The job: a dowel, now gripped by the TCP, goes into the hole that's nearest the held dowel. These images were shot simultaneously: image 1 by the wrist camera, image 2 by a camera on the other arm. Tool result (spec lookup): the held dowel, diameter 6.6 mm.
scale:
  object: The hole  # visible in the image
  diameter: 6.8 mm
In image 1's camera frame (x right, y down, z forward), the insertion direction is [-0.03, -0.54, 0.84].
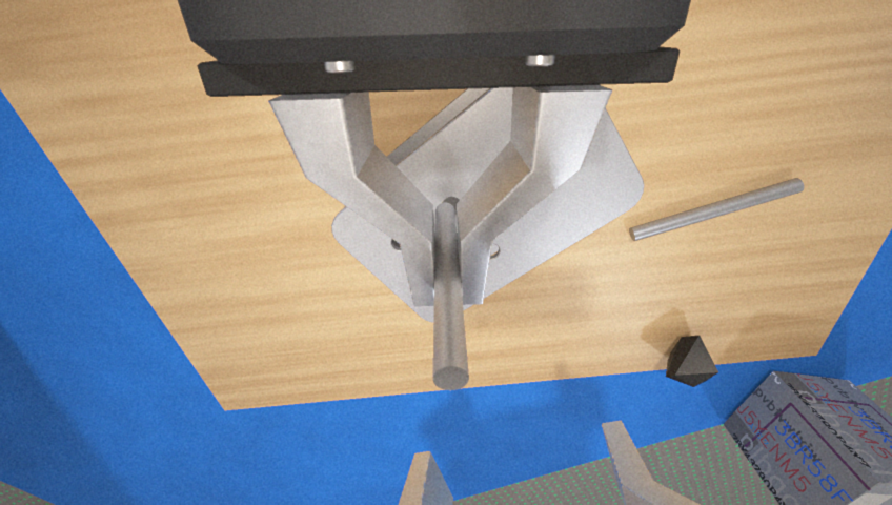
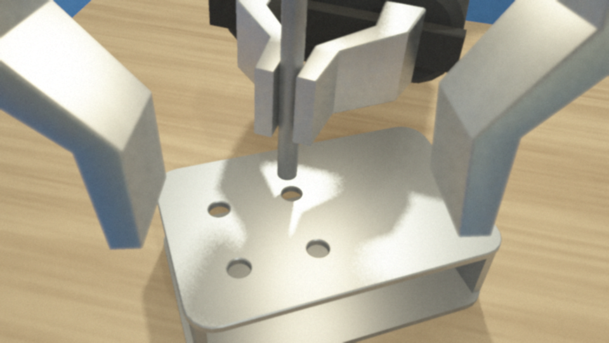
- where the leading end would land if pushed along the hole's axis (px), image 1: (444, 202)
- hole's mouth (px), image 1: (451, 206)
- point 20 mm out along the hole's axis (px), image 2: (294, 147)
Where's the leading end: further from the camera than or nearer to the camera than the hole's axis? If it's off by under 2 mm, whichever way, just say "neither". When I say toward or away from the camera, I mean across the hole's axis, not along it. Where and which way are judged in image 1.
neither
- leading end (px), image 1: (445, 211)
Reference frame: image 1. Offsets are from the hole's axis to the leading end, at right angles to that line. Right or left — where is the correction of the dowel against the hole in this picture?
Right
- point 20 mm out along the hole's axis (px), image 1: (453, 233)
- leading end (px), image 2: (287, 173)
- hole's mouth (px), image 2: (291, 193)
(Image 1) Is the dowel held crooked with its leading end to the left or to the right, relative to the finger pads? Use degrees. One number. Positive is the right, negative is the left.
0
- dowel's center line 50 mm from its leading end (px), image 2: (292, 36)
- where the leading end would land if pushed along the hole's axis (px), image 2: (286, 188)
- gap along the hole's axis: 7 mm
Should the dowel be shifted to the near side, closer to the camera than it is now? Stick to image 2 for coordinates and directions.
Yes
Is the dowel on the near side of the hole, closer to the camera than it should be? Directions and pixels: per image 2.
No
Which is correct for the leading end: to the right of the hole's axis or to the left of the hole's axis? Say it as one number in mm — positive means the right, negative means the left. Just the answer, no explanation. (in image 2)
-2
